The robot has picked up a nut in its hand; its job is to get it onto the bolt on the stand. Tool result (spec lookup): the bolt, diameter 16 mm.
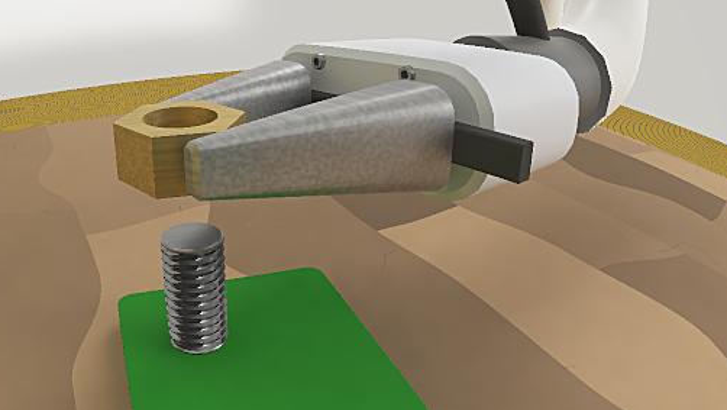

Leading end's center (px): (182, 173)
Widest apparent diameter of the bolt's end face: 60 px
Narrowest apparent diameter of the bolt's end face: 26 px
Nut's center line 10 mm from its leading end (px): (180, 132)
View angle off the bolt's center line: 64°
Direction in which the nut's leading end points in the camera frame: [0.00, 0.88, 0.47]
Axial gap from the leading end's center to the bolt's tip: 16.1 mm
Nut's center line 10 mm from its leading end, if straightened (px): (179, 131)
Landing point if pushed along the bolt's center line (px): (186, 236)

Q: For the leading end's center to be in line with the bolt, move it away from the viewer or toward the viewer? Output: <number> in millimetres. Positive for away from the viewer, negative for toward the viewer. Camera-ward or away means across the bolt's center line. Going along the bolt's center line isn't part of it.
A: 0.6

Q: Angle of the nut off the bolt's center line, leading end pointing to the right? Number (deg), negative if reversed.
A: -1

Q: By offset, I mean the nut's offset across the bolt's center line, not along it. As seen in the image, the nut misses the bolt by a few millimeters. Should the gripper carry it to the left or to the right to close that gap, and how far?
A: To the right, 1.1 mm

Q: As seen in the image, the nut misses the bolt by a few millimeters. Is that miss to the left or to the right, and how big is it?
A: To the left, 1.1 mm

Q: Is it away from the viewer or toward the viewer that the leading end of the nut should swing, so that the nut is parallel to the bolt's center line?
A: Toward
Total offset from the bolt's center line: 1.3 mm
